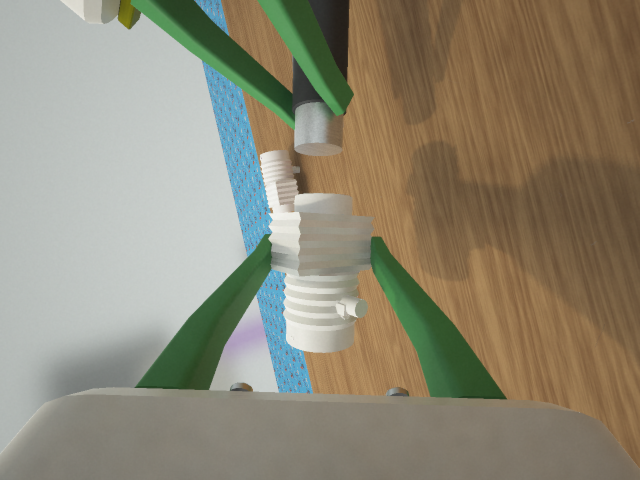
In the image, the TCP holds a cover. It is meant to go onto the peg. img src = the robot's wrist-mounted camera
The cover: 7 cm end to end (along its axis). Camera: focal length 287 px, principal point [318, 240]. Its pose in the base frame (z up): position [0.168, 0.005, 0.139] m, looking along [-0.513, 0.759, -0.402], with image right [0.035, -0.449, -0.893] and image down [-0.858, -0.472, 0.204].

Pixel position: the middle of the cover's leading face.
[323, 196]

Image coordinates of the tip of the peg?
[318, 149]

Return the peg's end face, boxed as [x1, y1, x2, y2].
[294, 142, 342, 156]

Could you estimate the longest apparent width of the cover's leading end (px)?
58 px

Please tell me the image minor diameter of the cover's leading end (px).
6 px

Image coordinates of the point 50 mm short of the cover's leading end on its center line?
[321, 297]

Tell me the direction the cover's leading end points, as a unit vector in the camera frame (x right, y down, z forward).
[0.02, -1.00, -0.04]

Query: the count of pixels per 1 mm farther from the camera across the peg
0.6

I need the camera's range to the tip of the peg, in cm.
15.0 cm

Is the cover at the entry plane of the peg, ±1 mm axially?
no

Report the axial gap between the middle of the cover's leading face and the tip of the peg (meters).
0.023 m

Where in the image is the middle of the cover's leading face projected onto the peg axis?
[317, 197]

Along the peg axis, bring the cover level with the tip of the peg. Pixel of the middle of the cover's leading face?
[324, 148]

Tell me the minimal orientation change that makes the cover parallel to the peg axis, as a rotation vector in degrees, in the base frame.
[0, 0, 0]

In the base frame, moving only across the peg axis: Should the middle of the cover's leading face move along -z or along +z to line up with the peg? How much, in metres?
+z, 0.001 m

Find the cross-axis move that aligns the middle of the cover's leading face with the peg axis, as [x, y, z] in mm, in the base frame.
[-1.6, 3.9, 1.4]

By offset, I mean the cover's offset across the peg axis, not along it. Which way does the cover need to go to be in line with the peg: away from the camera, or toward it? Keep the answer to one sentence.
It needs to go away from the camera.

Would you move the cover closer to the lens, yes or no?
No

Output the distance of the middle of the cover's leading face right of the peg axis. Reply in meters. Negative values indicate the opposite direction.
0.003

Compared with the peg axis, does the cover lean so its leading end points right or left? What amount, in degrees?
right, 0.1°

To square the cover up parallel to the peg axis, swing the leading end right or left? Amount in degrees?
left, 0.1°

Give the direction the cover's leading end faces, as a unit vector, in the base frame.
[0.88, 0.43, -0.21]
